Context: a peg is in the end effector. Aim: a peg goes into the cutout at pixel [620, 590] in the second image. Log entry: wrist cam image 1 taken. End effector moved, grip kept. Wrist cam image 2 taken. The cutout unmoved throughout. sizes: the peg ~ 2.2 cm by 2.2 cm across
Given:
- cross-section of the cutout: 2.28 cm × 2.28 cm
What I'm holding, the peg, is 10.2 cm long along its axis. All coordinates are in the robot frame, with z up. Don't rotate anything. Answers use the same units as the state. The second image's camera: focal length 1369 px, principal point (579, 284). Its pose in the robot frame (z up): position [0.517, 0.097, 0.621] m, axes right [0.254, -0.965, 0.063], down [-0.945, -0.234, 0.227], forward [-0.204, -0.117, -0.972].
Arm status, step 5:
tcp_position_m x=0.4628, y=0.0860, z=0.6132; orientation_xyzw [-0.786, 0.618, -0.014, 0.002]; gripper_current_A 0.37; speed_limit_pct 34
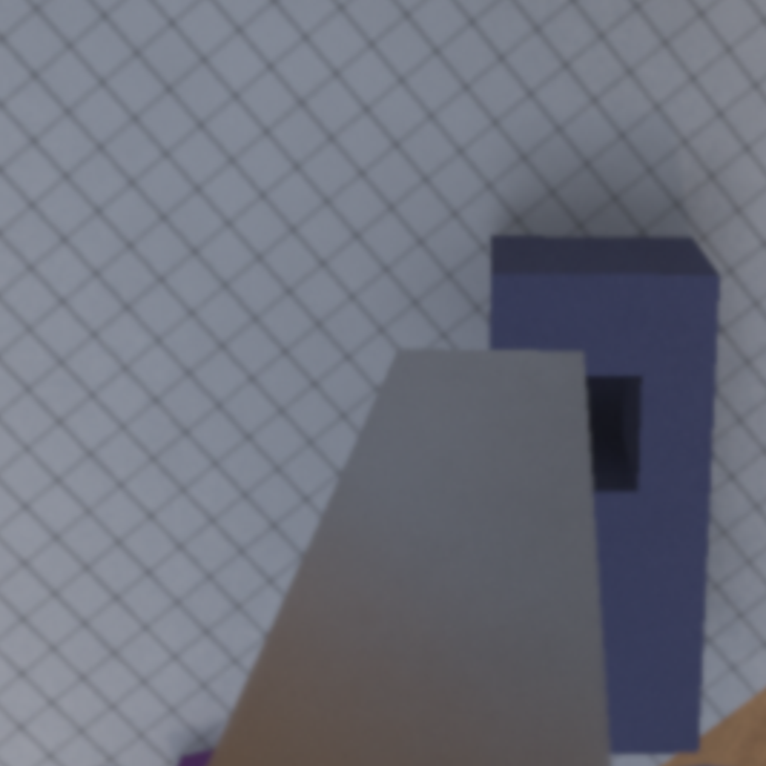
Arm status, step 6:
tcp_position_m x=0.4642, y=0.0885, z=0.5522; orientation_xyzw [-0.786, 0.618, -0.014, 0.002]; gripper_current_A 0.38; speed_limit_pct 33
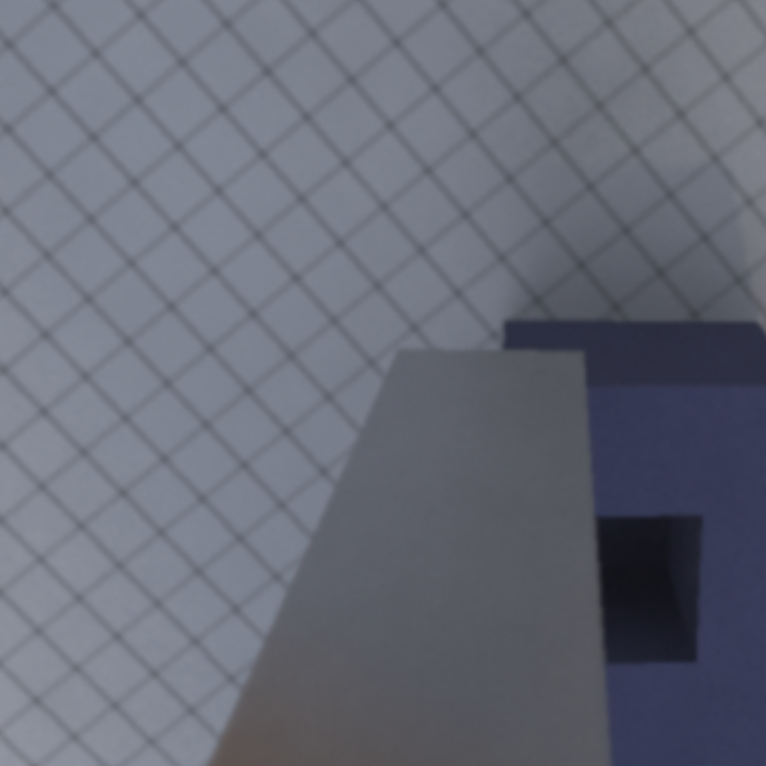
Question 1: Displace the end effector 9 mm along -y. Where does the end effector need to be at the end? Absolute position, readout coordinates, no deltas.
x=0.4642, y=0.0795, z=0.5522
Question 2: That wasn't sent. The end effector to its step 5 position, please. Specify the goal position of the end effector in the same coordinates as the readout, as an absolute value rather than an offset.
x=0.4628, y=0.0860, z=0.6132
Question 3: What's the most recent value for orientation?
[-0.786, 0.618, -0.014, 0.002]
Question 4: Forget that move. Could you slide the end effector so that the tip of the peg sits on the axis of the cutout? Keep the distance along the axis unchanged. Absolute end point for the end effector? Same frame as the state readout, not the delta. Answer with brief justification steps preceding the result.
Now at x=0.4642, y=0.0885, z=0.5522
Move by x=-0.0258, y=-0.0253, z=0.0000
x: 0.4642 - 0.0258 = 0.4384
y: 0.0885 - 0.0253 = 0.0632
z: 0.5522 + 0.0000 = 0.5522
Final answer: x=0.4384, y=0.0632, z=0.5522
